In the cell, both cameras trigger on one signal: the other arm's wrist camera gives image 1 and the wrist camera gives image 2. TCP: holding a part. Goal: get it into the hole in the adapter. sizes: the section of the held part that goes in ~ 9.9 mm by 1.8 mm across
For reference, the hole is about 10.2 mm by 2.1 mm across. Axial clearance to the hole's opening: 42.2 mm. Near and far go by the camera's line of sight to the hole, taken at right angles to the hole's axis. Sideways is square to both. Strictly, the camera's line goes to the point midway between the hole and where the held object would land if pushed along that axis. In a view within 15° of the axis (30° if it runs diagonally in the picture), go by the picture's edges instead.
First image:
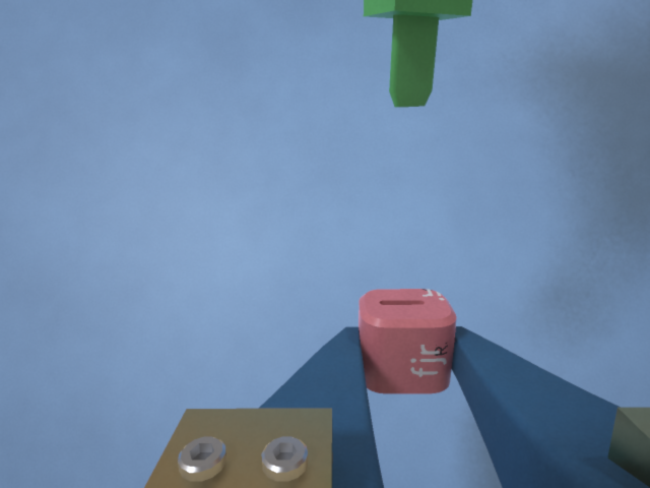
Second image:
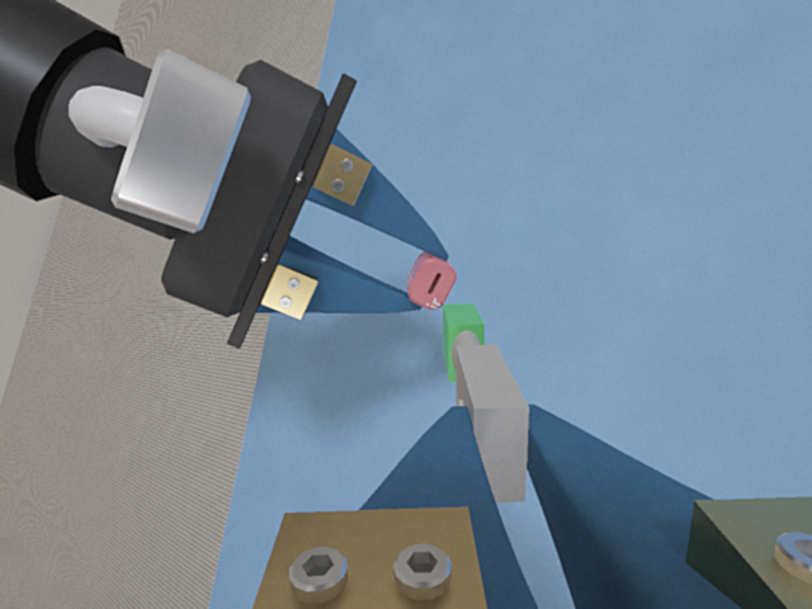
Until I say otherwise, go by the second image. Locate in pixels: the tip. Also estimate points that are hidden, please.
(453, 315)
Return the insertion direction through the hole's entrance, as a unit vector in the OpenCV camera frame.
[-0.08, -0.27, 0.96]
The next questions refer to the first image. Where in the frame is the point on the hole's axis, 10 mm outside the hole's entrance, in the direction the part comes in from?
(403, 261)
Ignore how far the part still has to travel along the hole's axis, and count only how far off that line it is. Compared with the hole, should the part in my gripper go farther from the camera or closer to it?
It should go closer to the camera.
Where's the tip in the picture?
(409, 106)
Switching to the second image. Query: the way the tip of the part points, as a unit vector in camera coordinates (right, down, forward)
[-0.01, -0.26, 0.97]
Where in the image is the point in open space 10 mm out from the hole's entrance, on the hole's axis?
(437, 289)
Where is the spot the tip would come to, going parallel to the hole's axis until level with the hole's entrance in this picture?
(437, 285)
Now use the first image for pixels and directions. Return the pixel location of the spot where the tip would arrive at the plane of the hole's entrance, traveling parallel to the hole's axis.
(400, 299)
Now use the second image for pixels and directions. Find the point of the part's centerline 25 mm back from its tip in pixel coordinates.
(461, 339)
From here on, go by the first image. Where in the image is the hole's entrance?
(401, 302)
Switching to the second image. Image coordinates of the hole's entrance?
(434, 283)
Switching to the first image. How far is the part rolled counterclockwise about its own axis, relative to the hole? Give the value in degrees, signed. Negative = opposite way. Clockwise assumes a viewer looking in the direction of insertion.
+28
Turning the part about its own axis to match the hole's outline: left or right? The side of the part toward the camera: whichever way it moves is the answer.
left
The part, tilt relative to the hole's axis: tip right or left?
left
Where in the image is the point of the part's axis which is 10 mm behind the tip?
(414, 50)
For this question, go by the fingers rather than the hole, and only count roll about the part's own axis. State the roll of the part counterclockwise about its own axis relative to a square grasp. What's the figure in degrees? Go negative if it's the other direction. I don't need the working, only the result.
0
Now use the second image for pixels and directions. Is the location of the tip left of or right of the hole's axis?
right
